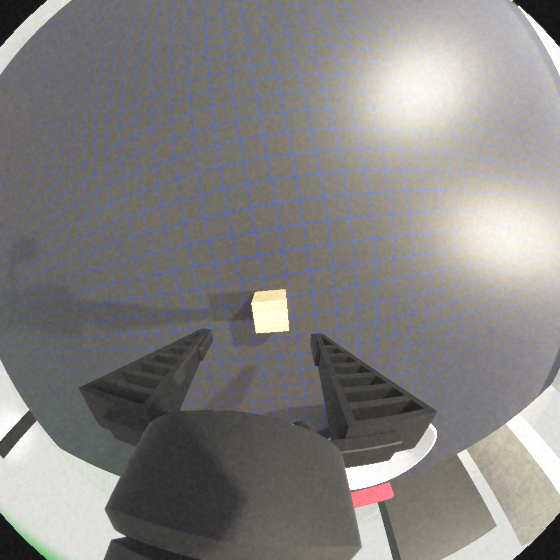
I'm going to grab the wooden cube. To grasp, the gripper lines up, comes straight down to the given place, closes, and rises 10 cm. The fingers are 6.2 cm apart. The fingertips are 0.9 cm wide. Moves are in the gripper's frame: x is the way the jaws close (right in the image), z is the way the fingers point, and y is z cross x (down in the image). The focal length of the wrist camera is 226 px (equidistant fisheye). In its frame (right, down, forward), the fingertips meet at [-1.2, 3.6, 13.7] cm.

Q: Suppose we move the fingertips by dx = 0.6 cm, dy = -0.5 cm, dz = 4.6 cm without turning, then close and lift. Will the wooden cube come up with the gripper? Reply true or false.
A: true

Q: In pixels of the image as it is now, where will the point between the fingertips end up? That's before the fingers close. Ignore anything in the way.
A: [273, 303]

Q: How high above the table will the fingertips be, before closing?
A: 0.5 cm

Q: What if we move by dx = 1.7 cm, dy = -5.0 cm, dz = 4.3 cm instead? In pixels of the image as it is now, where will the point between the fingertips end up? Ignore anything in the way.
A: [288, 248]

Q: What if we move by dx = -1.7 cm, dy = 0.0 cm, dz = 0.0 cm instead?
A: [234, 336]

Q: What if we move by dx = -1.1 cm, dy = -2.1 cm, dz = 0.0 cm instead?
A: [242, 305]

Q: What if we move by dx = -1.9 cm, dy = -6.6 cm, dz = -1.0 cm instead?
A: [223, 229]

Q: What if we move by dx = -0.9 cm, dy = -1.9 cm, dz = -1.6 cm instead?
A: [241, 320]
